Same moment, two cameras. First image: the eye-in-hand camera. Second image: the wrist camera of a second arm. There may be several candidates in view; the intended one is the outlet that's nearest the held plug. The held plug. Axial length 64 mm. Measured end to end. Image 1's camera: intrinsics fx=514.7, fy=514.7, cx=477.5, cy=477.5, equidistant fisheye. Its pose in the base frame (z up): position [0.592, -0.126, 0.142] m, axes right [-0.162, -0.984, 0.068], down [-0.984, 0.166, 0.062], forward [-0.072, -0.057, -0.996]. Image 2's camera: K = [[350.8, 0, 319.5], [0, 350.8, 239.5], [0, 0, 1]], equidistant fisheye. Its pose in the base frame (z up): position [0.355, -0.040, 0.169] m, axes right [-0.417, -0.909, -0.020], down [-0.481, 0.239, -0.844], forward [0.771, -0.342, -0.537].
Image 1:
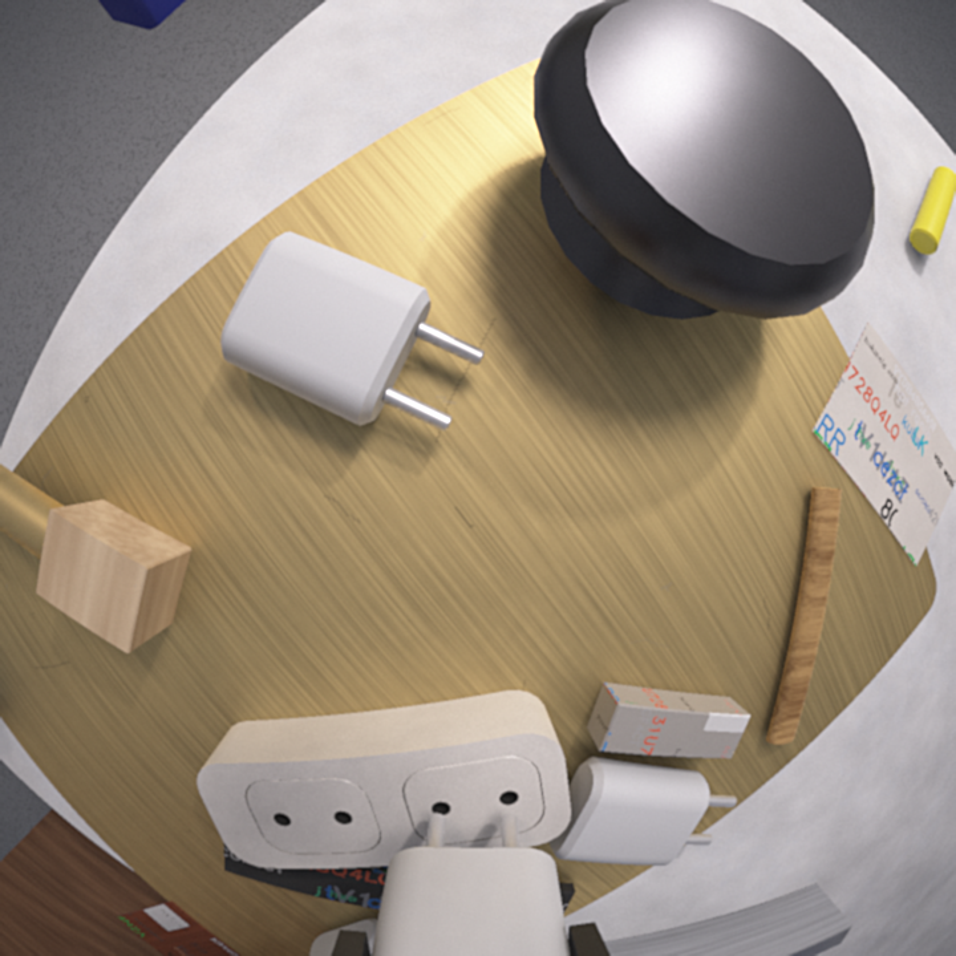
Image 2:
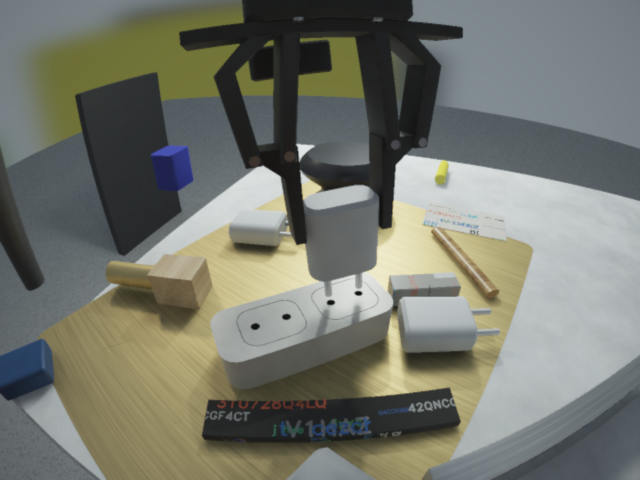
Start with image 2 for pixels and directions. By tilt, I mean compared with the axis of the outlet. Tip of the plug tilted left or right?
Right

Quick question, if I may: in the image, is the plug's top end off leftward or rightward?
It is off 3° leftward.

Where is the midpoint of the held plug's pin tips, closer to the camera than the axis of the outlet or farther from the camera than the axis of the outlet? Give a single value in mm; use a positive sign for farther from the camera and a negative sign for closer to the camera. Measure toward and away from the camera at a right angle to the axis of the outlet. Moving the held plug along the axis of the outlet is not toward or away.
-1

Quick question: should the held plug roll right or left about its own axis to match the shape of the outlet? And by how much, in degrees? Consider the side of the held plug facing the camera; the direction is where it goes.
9° right

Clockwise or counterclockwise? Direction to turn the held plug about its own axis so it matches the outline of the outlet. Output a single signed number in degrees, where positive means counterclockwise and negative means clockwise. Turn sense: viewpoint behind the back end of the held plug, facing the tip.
9

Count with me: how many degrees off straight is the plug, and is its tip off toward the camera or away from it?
4 degrees, away from the camera.

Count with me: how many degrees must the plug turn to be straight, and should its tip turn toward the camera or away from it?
4 degrees, toward the camera.

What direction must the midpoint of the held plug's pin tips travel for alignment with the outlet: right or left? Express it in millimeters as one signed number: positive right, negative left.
1

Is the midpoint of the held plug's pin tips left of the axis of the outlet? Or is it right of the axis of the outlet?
Left
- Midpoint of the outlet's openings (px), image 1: (475, 803)
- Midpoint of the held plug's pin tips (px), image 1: (473, 818)
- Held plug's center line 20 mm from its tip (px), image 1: (472, 872)
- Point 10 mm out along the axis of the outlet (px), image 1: (477, 826)
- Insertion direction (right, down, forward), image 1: [-0.07, -0.06, 1.00]
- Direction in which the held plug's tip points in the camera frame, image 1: [0.00, -0.12, 0.99]
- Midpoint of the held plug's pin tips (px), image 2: (343, 291)
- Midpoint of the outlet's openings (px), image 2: (344, 297)
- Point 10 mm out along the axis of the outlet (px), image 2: (345, 285)
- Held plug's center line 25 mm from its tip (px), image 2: (342, 258)
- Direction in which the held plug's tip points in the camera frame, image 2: [0.07, 0.80, 0.59]
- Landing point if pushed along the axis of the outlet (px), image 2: (343, 298)
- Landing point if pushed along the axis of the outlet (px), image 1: (471, 804)

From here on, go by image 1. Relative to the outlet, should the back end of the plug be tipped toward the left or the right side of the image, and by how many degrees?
Toward the right side, 4 degrees

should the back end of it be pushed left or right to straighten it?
right
